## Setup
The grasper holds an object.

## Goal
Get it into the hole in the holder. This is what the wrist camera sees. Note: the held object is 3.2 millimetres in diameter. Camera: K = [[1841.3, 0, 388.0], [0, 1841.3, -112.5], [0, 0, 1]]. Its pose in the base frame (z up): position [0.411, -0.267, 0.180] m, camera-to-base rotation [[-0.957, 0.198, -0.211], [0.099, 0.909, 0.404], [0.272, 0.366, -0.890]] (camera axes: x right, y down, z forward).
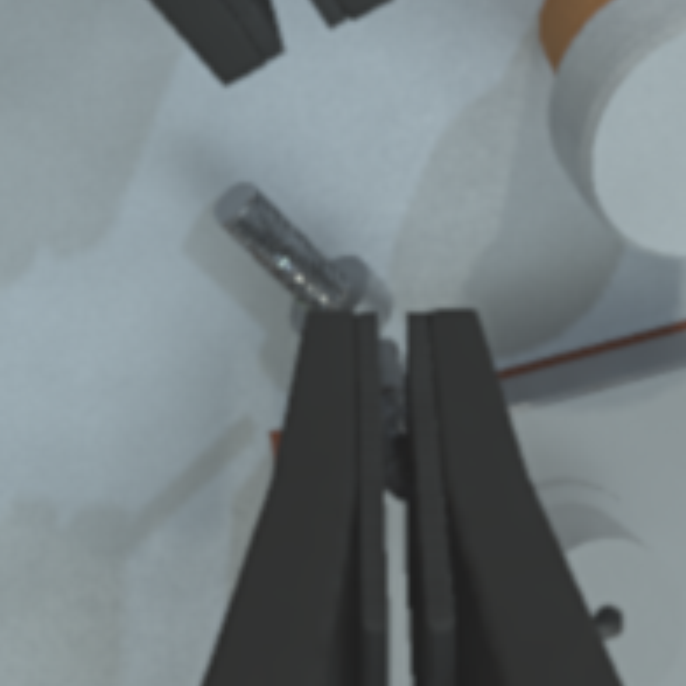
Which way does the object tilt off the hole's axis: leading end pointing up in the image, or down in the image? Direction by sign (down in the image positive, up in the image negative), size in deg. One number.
0

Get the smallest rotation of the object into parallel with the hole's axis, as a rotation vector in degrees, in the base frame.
[-2, -9, -4]

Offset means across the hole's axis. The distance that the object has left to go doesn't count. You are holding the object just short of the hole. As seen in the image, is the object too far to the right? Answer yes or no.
No

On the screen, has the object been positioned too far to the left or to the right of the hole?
It has been positioned too far to the left.

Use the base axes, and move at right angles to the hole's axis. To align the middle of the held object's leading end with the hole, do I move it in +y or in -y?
+y

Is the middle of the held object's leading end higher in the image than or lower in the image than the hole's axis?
Higher

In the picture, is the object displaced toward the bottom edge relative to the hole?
No

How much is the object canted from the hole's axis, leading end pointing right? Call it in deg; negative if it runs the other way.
10

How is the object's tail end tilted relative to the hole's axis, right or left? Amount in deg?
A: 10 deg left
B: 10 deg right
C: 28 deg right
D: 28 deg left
A

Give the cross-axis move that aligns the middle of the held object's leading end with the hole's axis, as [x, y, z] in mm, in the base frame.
[-18.0, 31.2, 15.0]
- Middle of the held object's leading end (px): (384, 351)
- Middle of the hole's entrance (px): (607, 622)
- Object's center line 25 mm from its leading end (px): (390, 403)
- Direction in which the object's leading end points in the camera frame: [-0.02, 0.06, 1.00]
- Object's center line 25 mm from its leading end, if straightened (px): (438, 401)
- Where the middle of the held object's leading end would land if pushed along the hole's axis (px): (381, 349)
